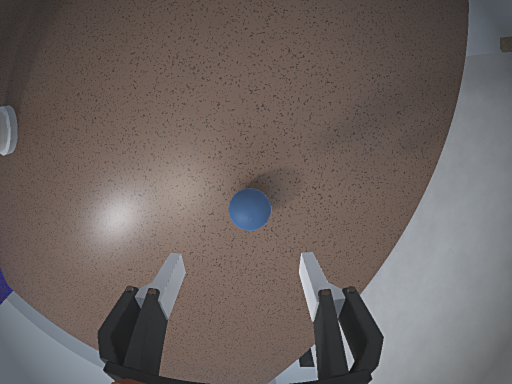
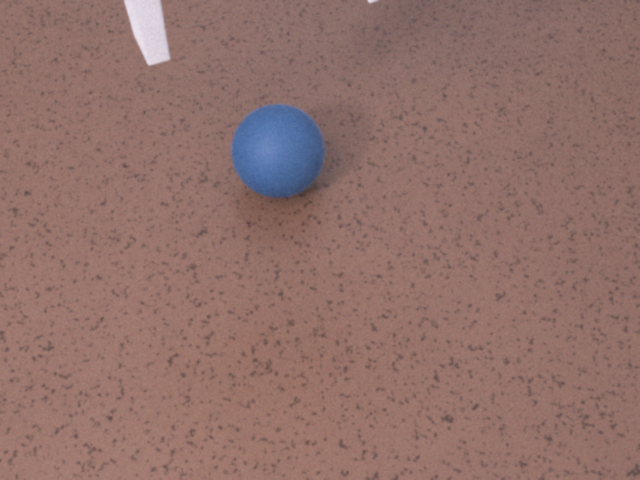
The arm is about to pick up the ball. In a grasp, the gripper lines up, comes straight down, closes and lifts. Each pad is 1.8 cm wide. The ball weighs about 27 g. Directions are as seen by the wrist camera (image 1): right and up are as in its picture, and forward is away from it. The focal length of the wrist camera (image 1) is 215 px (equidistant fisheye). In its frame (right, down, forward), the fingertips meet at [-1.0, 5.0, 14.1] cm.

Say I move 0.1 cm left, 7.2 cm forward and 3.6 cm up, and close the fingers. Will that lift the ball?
Yes

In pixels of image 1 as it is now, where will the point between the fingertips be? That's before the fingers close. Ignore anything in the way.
[244, 206]

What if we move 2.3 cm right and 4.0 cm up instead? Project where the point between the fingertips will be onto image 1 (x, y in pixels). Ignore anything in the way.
[275, 207]

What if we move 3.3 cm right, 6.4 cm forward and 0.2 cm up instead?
[279, 241]

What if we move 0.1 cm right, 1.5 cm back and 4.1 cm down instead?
[242, 326]

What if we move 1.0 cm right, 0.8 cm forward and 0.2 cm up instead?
[254, 258]
